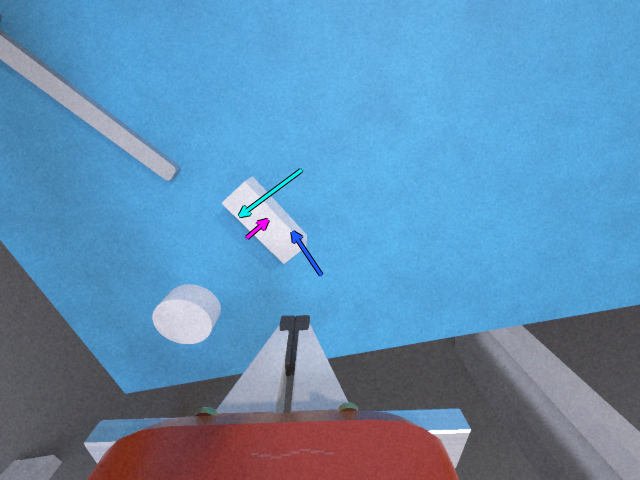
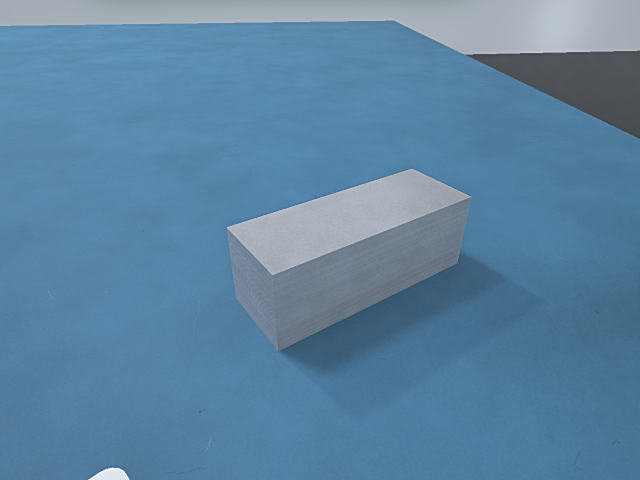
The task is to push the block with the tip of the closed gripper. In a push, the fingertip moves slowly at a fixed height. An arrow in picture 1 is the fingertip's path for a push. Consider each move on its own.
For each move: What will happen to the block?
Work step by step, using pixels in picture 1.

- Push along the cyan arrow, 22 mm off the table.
Center of mass: (268, 220)
Path: (300, 170) to (240, 215)
Looking along the push, its line passes 22 mm right of the center of mass.
Pushing on the right turns it counterclockwise.
Answer: It slides, and turns counterclockwise by about 40° (seen from above).

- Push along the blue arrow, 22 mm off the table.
Center of mass: (268, 220)
Path: (320, 274) to (293, 232)
Looking along the push, its line passes 17 mm right of the center of mass.
Pushing on the right turns it counterclockwise.
Answer: It slides, and turns counterclockwise by about 10° (seen from above).
